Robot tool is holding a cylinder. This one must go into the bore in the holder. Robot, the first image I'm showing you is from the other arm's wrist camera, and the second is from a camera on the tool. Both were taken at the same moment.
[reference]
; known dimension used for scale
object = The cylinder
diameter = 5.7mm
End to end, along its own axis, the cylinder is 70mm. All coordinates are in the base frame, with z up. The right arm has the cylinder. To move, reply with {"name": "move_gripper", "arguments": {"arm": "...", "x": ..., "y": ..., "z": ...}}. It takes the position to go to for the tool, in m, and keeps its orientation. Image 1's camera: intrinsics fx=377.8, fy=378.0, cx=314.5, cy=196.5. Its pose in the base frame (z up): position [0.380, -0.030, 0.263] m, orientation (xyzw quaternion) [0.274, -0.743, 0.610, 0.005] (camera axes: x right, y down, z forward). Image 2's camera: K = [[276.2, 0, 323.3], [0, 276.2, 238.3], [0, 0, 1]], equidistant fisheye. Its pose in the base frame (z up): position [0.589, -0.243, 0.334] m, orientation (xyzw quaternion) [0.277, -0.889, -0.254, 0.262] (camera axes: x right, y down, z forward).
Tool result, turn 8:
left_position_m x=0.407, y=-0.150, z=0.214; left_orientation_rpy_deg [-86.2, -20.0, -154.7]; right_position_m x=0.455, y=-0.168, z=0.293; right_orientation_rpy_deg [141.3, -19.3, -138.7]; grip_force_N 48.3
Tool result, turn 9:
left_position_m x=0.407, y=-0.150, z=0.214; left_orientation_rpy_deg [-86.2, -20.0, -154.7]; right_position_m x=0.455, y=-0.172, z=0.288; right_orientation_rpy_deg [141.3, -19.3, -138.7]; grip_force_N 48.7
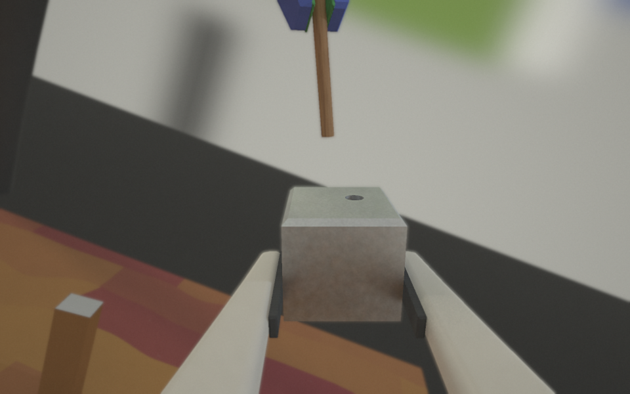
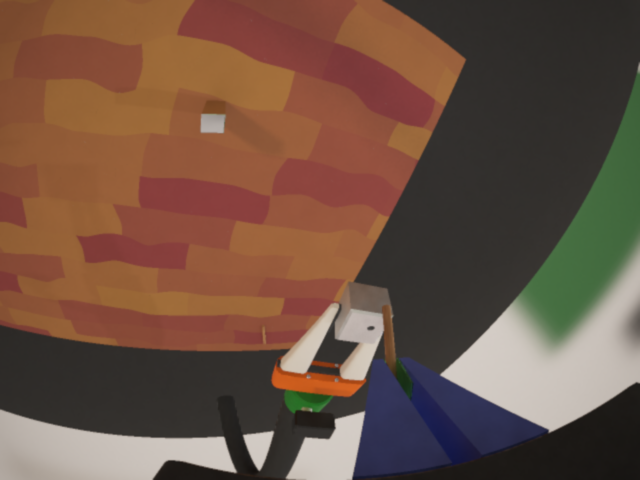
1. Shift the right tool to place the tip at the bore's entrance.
{"name": "move_gripper", "arguments": {"arm": "right", "x": 0.426, "y": -0.140, "z": 0.276}}

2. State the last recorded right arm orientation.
[141.3, -19.3, -138.7]

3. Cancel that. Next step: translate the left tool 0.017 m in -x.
{"name": "move_gripper", "arguments": {"arm": "left", "x": 0.390, "y": -0.150, "z": 0.214}}
